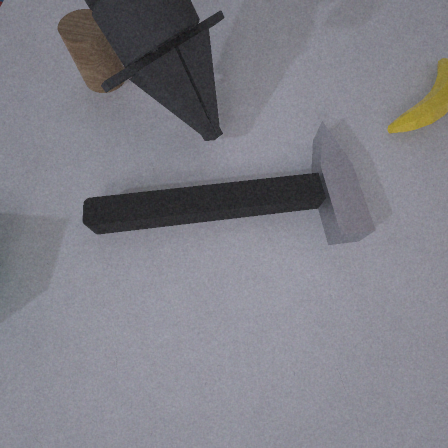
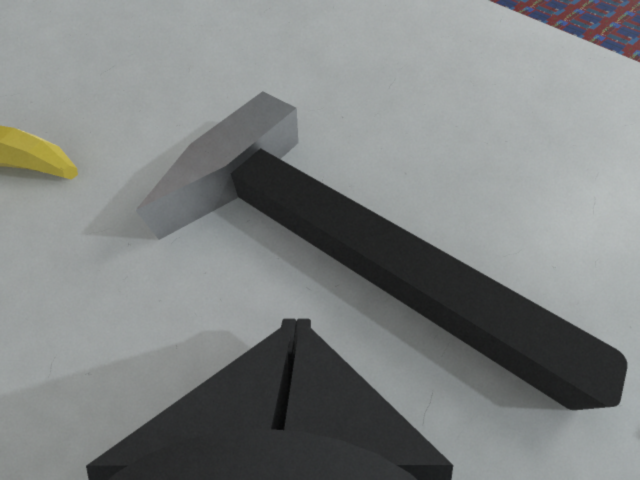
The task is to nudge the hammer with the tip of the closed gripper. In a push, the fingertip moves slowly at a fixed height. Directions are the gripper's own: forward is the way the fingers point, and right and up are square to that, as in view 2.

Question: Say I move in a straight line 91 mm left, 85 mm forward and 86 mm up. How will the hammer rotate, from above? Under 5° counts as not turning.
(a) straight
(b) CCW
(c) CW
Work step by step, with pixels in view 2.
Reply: The push goes from [296, 339] to [153, 136].
In view 2, it goes mostly up.
The center of mass is at [250, 164]. Projected to the push's height, it's at [248, 158].
The push's line passes left of the center of mass.
Pushing up, left of the center of mass, turns it clockwise.
Answer: c
